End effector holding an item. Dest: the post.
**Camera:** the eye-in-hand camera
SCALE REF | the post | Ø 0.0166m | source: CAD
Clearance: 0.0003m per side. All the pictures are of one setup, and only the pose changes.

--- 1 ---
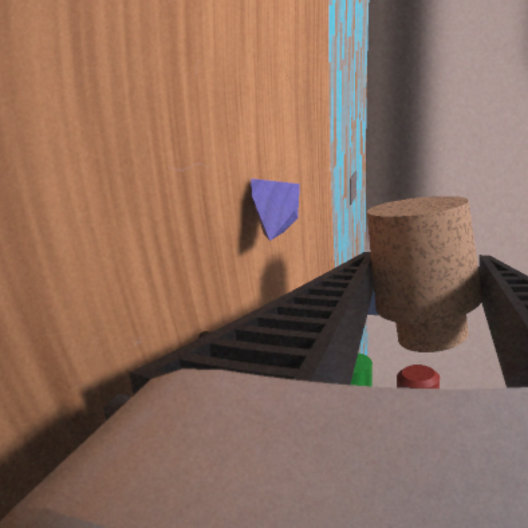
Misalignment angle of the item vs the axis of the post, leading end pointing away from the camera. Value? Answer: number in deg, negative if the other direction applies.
-1.9
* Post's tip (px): [418, 372]
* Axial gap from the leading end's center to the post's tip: 15.4 mm

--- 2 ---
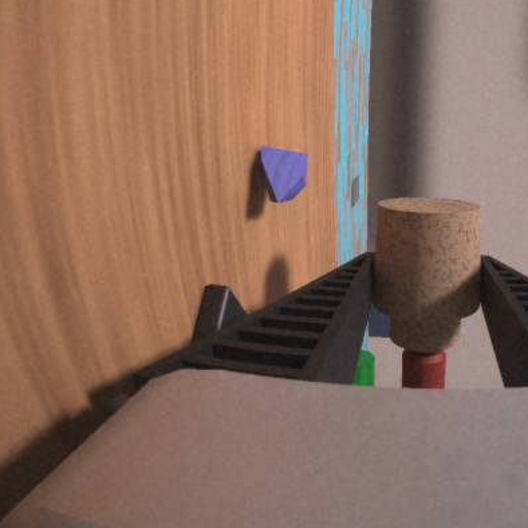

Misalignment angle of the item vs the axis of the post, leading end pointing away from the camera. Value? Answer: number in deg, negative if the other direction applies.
0.0
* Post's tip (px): [424, 349]
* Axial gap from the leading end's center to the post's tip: 5.1 mm

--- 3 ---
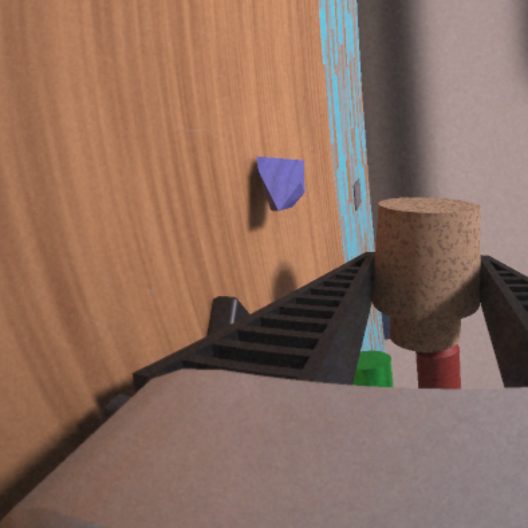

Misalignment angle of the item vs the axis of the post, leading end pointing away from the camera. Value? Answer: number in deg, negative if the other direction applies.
-0.1
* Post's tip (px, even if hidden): [437, 344]
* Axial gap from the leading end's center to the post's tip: 3.7 mm

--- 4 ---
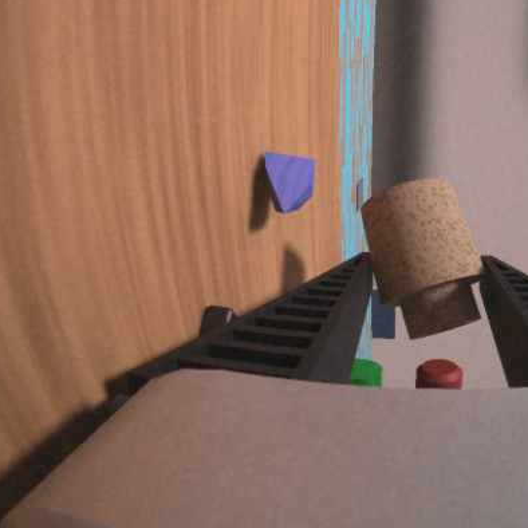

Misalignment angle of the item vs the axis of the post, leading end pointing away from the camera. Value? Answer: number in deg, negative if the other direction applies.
-25.7
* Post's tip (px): [439, 366]
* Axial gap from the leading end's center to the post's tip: 13.6 mm

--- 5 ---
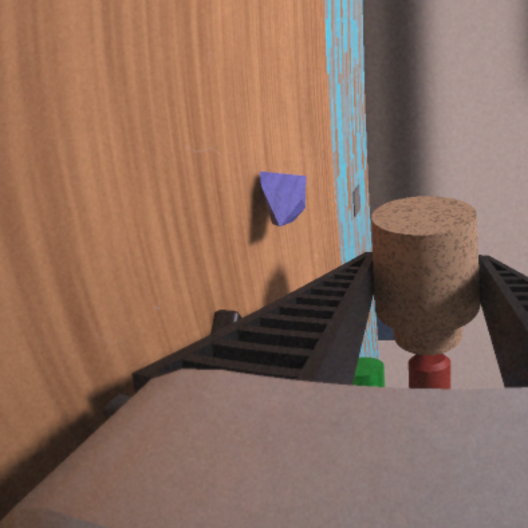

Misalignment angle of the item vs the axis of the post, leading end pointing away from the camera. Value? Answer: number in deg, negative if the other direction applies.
11.9
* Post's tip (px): [429, 357]
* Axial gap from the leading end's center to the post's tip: 9.8 mm

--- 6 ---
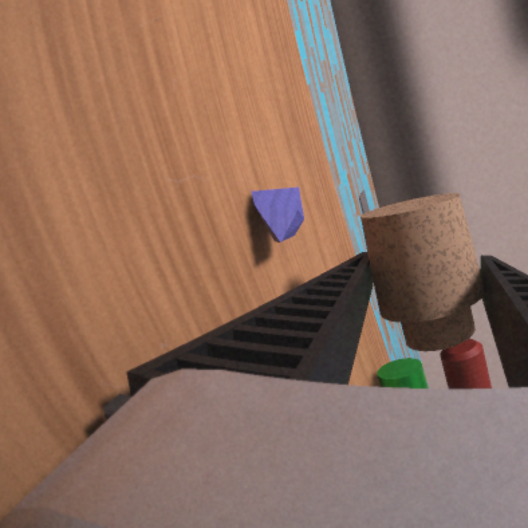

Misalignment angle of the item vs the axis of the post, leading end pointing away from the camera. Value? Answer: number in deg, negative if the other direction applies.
-2.5
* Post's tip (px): [460, 345]
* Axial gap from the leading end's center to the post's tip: 6.8 mm
